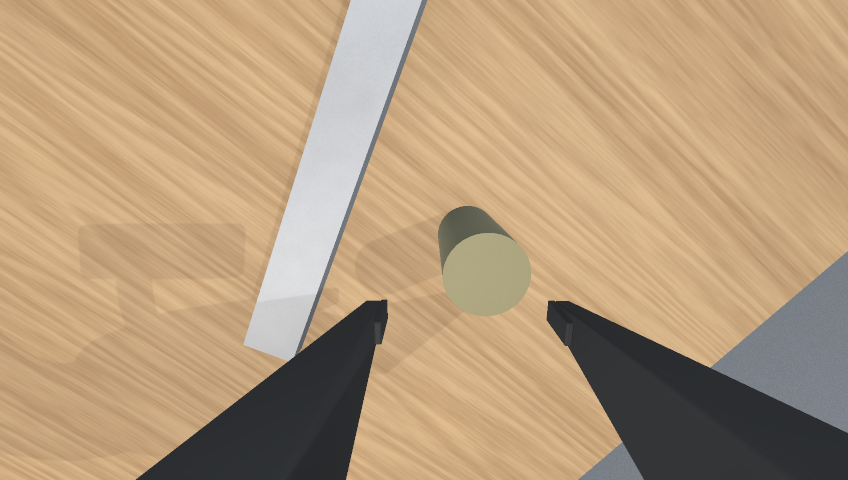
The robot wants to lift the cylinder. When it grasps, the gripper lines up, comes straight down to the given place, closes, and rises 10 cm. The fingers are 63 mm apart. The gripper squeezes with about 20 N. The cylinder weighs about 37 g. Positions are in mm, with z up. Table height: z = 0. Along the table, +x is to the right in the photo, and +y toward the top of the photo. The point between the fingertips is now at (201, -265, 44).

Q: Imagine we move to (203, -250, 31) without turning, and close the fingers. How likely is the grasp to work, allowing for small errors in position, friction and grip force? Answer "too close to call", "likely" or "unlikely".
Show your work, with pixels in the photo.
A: Open fingertips: (396, 263) and (545, 263)
Their height above the table: 31 mm
Way in: clear.
The fingers overlap it by 30 mm from their tips.
Width at the pads: 28 mm
Once gripped, the pads press on it about 5° from head-on.
Weight: about 37 g
Center of mass: (474, 250), 5 mm horizontally from the middle of where it's gripped
The pads can hold that.
Answer: likely

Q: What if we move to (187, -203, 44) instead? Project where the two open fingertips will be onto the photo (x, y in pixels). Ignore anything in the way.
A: (344, 147) and (523, 147)

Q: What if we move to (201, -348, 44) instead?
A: (392, 474) and (530, 476)

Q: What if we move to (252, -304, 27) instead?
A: (502, 369) and (636, 370)

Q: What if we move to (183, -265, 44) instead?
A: (344, 308) and (502, 309)

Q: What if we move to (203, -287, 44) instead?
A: (395, 355) and (548, 356)

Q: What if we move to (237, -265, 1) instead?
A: (466, 272) and (588, 273)
